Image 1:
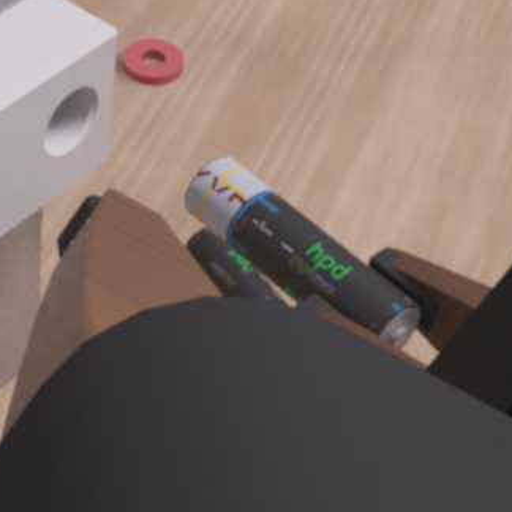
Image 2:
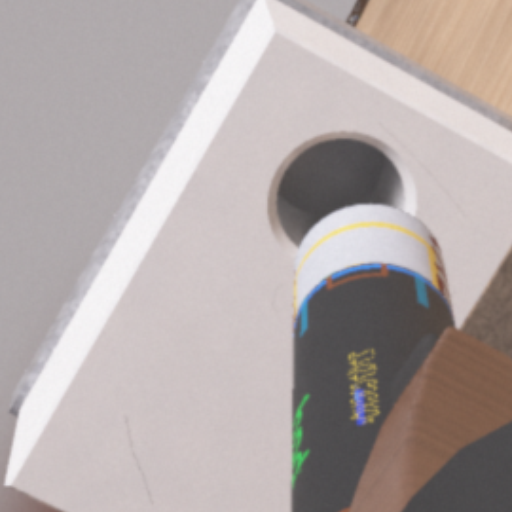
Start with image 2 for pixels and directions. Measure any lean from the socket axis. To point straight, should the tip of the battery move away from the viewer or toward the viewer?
away

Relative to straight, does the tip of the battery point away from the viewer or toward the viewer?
toward

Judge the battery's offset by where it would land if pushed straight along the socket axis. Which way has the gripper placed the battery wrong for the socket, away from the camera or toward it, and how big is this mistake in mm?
Toward the camera, 4.5 mm.

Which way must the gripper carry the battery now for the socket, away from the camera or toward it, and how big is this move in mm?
Away from the camera, 4.5 mm.

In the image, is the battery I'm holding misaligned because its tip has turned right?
Yes
